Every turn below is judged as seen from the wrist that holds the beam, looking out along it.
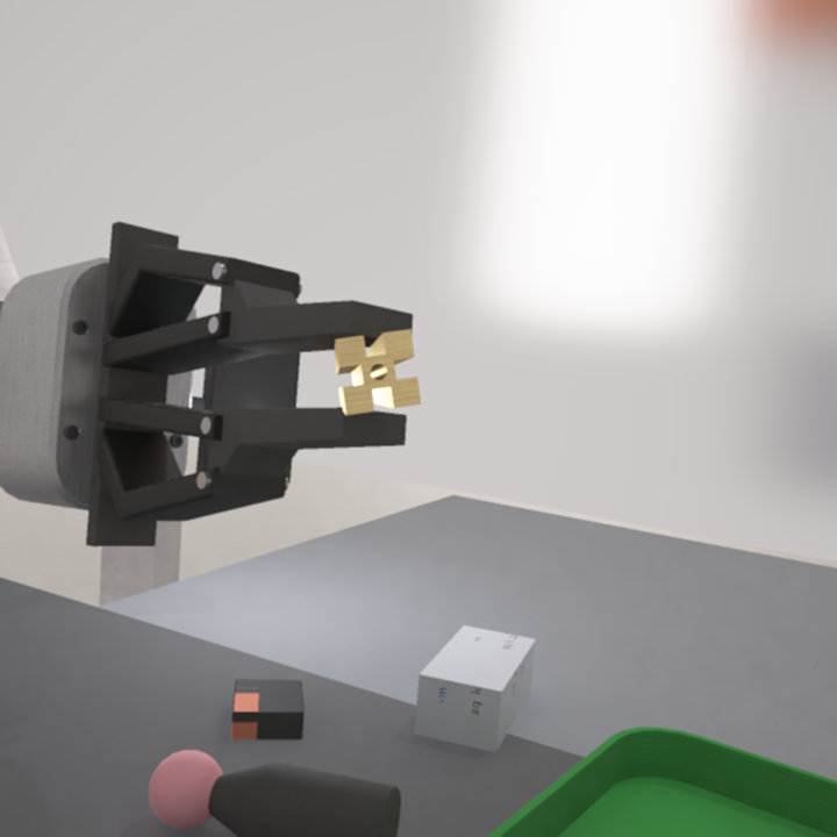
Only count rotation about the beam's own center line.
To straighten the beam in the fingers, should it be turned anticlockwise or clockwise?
Anticlockwise
